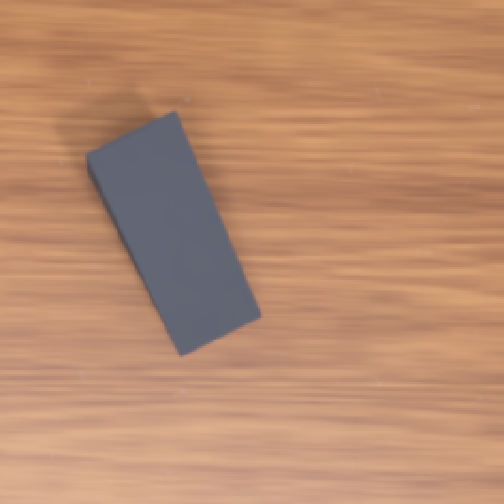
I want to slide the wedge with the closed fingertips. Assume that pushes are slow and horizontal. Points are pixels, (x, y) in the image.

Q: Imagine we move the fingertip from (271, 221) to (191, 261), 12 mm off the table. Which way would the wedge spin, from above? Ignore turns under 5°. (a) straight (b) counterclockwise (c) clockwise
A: c
